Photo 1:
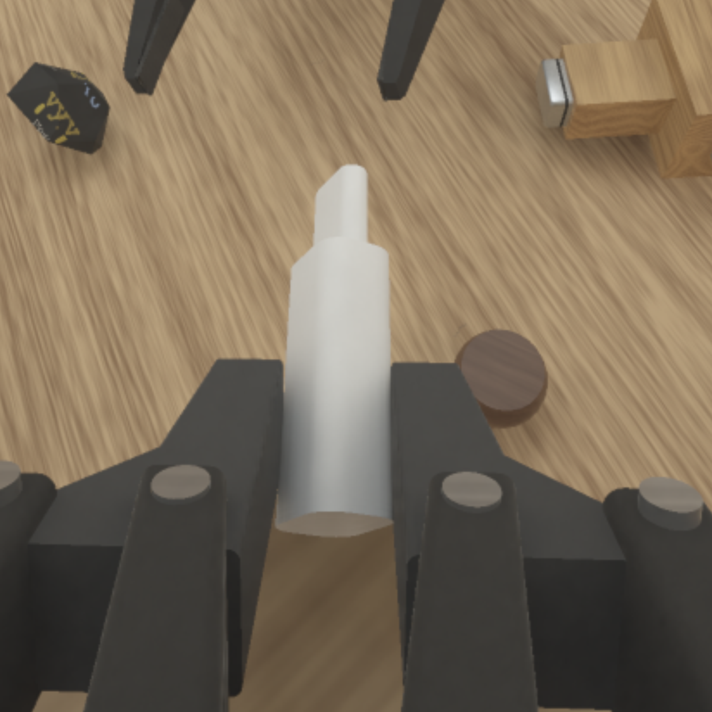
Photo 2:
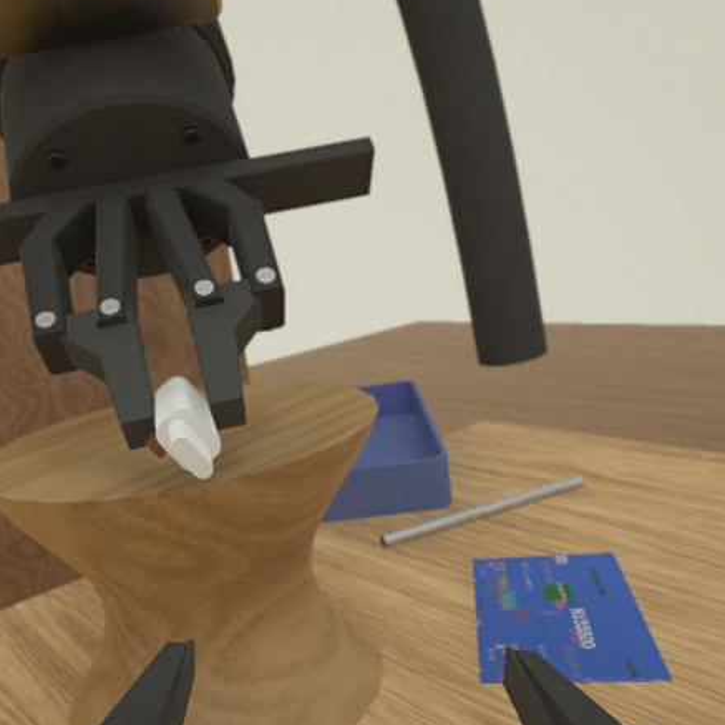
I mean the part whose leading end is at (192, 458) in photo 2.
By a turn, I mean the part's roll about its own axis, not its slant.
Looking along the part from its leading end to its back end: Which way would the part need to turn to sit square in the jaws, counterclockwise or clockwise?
Clockwise

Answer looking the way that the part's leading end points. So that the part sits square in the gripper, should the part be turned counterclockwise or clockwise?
Counterclockwise

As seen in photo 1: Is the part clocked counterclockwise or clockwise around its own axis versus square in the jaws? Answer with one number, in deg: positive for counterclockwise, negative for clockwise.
-29
